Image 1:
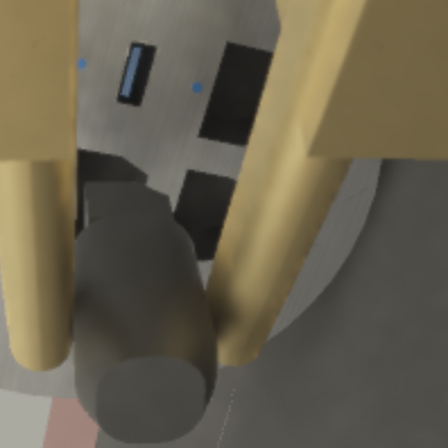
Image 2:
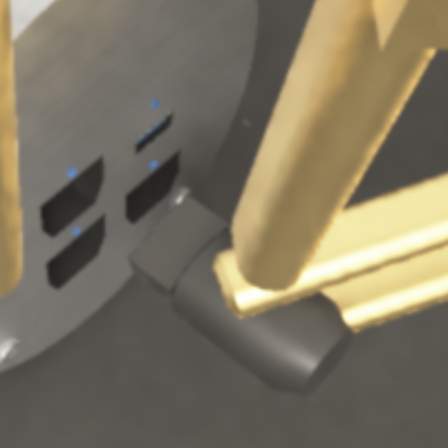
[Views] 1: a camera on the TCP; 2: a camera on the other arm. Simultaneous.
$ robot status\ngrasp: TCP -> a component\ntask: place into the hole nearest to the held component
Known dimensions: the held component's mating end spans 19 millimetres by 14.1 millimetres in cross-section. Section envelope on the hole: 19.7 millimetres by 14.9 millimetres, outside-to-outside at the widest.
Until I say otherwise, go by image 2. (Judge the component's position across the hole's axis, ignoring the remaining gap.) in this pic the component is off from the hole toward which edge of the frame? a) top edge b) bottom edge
a

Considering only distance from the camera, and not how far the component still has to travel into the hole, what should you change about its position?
Move it closer to the camera

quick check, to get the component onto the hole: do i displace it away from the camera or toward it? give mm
toward the camera, 4 mm

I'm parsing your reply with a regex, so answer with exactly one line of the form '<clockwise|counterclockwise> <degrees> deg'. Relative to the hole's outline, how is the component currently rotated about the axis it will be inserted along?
counterclockwise 13 deg

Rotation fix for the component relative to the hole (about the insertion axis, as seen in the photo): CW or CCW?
CW

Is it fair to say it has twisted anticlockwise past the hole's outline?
Yes
